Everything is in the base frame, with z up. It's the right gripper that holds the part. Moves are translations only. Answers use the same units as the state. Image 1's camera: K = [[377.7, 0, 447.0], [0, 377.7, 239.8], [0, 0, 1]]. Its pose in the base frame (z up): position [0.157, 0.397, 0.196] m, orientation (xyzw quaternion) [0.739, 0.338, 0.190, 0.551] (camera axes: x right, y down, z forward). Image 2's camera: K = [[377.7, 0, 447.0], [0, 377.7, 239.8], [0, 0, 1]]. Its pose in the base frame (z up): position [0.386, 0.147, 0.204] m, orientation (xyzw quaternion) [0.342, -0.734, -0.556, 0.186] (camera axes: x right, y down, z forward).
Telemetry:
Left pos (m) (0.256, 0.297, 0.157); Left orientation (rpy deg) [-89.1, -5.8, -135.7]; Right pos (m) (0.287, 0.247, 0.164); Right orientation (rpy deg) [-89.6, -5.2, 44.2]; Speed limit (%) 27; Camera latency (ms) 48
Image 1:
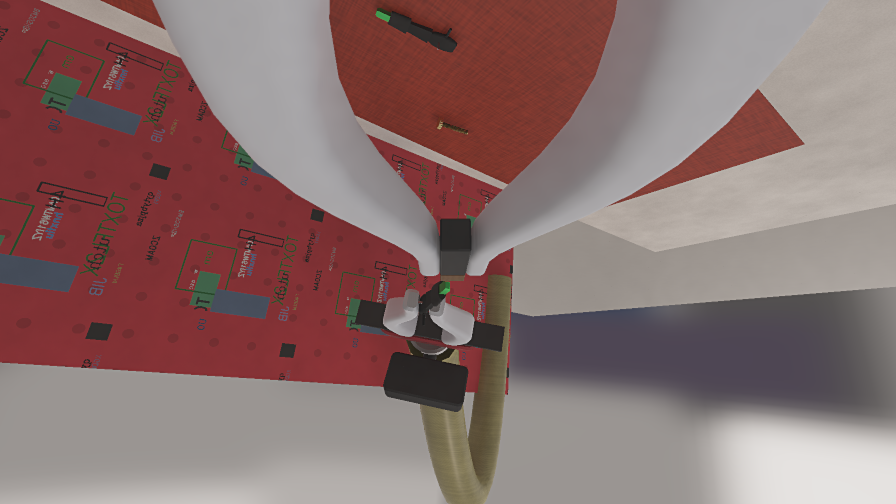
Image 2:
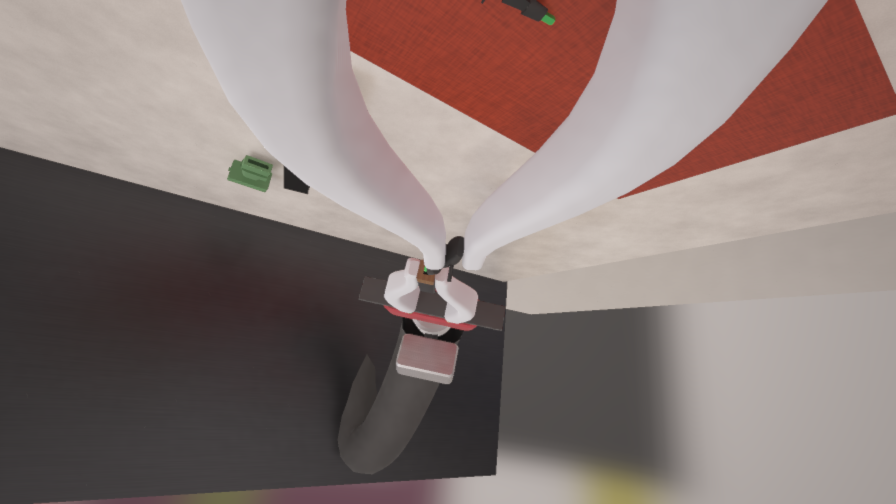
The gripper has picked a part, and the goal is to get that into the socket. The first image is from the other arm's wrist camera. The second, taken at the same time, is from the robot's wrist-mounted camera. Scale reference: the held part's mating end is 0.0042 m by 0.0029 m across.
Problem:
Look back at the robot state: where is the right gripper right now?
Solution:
(0.287, 0.247, 0.164)
